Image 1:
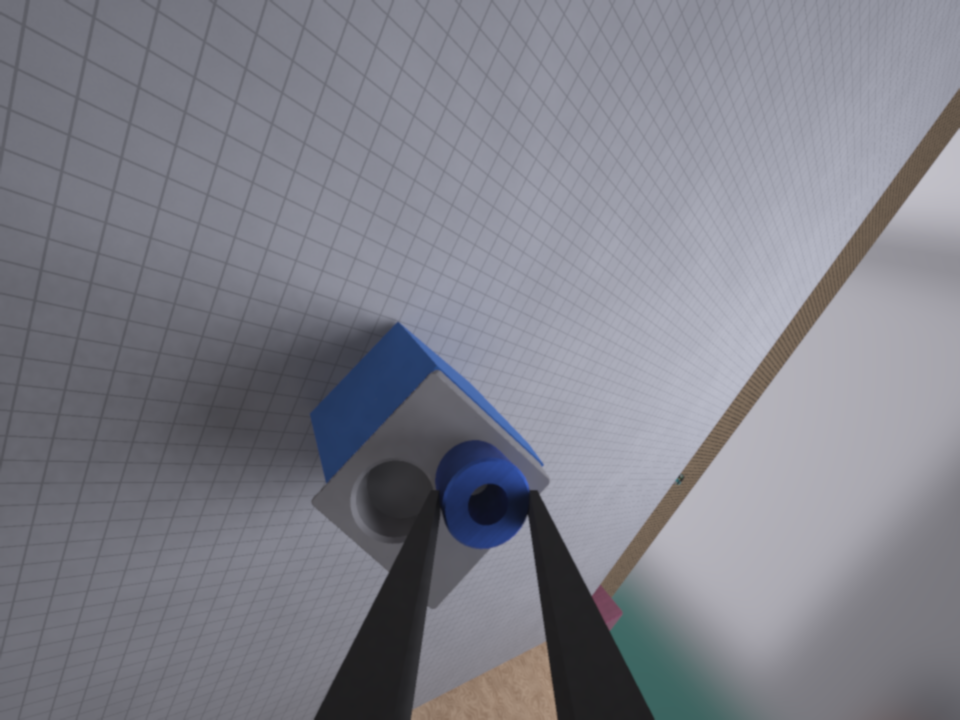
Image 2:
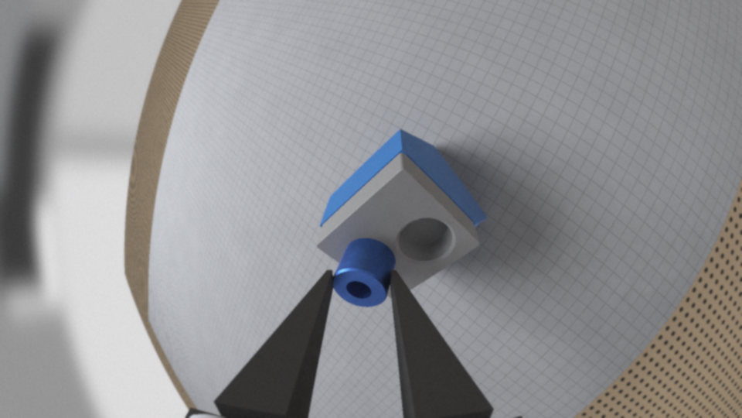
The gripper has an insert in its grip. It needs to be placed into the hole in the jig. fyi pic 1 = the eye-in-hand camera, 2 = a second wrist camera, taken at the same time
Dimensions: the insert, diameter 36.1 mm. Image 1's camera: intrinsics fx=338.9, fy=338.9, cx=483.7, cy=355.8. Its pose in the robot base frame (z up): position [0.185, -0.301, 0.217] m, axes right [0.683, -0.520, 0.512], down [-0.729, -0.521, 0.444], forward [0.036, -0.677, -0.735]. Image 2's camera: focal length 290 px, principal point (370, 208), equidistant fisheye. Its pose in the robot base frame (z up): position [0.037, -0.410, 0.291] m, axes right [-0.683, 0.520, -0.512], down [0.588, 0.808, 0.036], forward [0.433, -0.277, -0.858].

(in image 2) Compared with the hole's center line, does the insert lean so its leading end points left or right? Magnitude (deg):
9.8° right
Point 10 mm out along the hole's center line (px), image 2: (427, 252)

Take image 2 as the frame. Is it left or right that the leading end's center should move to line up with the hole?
Right

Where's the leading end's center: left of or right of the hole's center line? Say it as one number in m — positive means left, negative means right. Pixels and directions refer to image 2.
0.039
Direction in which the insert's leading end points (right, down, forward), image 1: [-0.23, 0.00, 0.97]
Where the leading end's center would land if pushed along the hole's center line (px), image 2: (370, 253)

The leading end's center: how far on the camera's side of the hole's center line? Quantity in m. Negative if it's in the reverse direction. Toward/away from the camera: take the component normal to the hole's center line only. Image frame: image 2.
-0.009
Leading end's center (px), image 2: (370, 258)
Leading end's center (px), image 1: (472, 477)
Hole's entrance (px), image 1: (394, 500)
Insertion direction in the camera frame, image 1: [-0.07, -0.01, 1.00]
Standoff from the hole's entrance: 0.004 m
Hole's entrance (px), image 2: (425, 242)
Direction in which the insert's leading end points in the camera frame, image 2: [0.23, -0.54, 0.81]
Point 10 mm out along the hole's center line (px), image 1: (390, 510)
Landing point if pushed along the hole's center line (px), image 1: (472, 474)
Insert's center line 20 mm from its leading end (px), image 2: (362, 278)

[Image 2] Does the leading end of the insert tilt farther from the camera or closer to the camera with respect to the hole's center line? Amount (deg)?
0.0°

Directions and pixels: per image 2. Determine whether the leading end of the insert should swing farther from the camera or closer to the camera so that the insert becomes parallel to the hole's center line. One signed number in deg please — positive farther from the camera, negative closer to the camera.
0.0
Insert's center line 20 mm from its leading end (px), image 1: (482, 494)

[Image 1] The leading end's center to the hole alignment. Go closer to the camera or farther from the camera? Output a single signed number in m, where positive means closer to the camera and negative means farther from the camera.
-0.019

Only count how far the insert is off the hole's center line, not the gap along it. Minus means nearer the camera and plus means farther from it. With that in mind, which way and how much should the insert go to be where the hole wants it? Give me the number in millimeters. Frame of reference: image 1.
+19 mm
